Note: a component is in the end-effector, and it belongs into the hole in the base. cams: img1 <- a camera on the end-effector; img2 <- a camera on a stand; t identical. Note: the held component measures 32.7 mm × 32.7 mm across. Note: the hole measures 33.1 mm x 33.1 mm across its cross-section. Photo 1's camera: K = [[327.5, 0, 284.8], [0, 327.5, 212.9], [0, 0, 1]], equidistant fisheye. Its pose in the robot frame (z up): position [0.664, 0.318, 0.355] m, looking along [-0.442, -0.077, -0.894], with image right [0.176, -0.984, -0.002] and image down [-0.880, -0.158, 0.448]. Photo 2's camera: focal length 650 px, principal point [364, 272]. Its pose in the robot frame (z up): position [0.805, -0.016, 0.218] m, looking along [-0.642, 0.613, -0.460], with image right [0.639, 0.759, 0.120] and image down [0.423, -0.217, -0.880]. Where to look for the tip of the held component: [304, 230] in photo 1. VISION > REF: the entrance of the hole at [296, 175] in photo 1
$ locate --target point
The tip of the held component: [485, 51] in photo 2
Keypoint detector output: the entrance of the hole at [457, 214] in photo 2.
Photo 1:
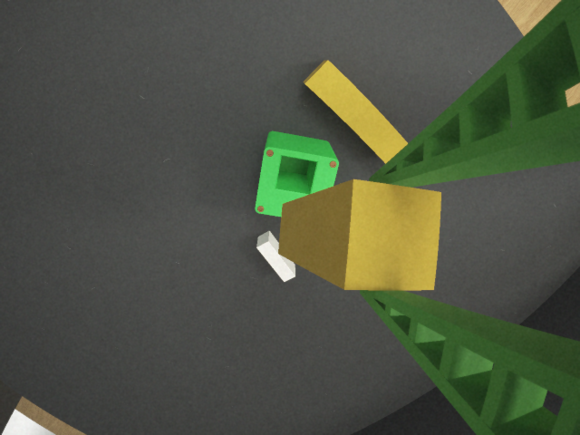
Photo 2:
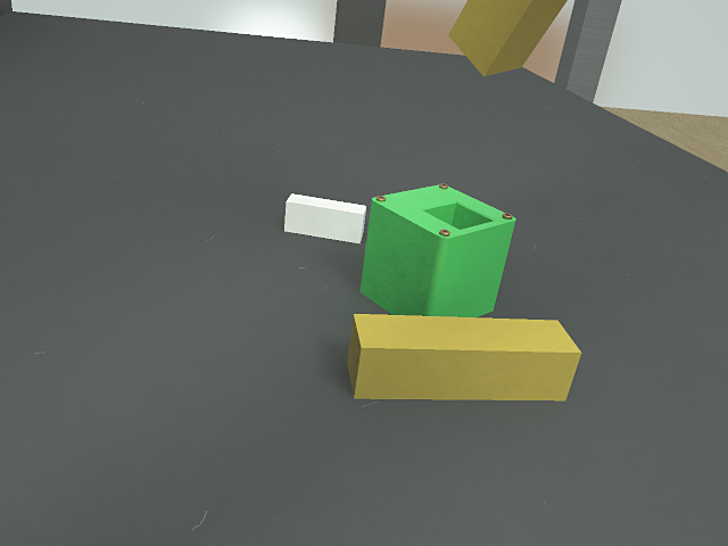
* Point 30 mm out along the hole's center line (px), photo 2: [467, 169]
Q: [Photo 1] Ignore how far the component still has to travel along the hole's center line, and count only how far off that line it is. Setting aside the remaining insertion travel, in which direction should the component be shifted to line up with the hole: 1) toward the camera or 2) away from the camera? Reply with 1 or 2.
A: 1
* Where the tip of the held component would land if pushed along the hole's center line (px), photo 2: [452, 214]
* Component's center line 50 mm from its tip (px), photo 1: [327, 232]
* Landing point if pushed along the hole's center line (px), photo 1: [299, 178]
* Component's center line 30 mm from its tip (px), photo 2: [513, 6]
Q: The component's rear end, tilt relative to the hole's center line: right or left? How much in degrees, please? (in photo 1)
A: Right, 13°
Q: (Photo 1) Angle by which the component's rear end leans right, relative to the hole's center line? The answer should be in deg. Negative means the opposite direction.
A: +13
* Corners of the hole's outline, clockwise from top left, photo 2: [421, 209], [456, 201], [494, 219], [459, 229]
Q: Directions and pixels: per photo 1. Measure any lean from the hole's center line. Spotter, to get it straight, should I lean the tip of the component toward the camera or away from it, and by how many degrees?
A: Toward the camera, 27°
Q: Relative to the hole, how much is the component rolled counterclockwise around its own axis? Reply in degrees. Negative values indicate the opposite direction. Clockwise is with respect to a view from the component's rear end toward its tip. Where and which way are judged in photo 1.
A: +3
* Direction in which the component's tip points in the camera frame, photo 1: [-0.18, 0.03, 0.98]
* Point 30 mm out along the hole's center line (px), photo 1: [297, 188]
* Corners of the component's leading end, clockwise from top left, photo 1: [282, 203], [329, 208], [325, 256], [278, 253]
